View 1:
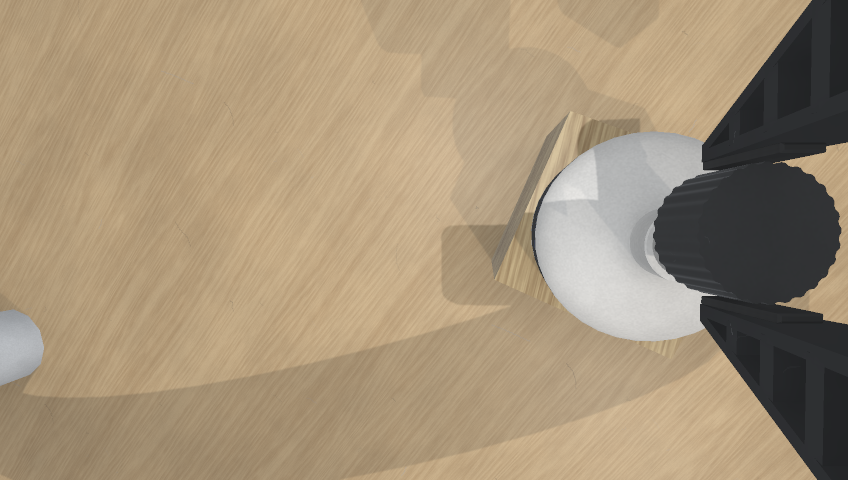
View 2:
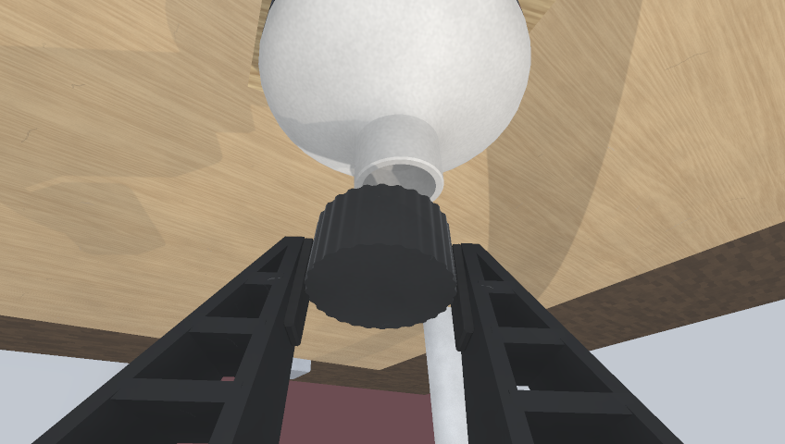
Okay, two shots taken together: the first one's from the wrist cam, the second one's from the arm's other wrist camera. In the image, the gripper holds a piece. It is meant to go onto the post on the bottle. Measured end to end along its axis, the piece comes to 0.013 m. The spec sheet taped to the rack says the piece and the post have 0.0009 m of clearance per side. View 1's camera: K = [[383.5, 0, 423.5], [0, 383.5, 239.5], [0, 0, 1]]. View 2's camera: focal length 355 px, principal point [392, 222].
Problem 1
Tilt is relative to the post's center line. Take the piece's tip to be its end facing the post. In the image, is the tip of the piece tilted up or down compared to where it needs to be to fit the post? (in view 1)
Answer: down

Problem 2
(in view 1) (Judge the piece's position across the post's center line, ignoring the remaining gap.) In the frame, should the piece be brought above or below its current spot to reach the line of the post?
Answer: Below

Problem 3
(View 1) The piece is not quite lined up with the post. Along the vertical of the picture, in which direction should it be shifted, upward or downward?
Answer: Downward

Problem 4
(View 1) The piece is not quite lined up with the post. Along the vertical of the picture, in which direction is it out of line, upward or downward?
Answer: Upward

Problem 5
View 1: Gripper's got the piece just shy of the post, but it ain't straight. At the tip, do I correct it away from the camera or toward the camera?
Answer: Away

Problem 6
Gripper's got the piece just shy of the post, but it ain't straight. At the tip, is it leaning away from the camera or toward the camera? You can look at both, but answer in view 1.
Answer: Toward

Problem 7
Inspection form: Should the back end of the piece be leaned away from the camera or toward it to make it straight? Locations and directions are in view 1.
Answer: The back end should be leaned 12° toward the camera.
